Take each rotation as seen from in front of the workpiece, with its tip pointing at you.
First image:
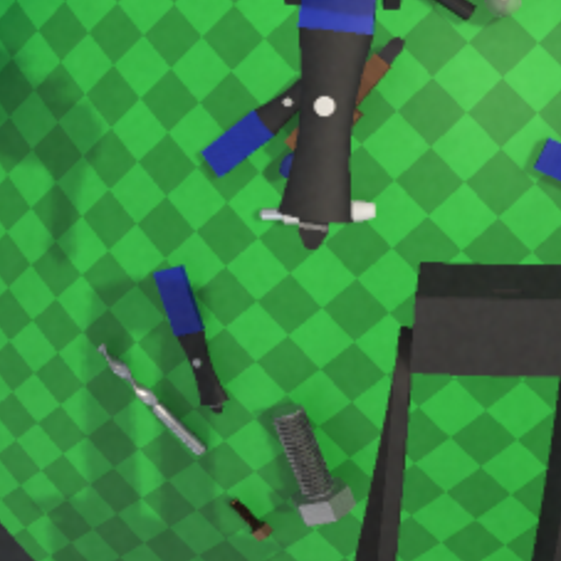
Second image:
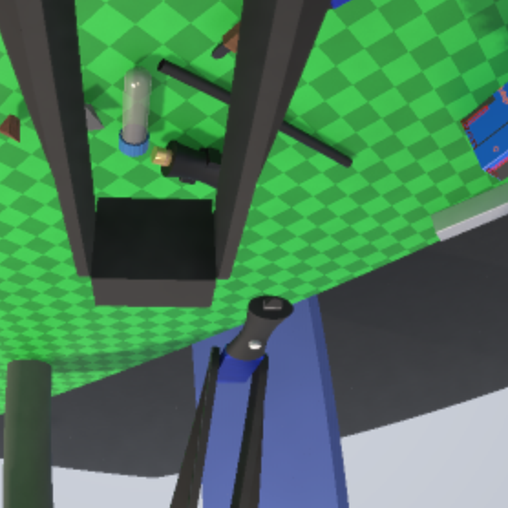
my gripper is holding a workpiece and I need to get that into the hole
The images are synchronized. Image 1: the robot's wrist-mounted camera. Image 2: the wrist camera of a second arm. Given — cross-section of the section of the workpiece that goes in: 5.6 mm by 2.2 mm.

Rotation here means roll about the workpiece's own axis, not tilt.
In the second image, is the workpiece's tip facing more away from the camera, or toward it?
Toward
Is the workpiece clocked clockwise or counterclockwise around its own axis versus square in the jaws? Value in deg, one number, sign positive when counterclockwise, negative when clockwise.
7
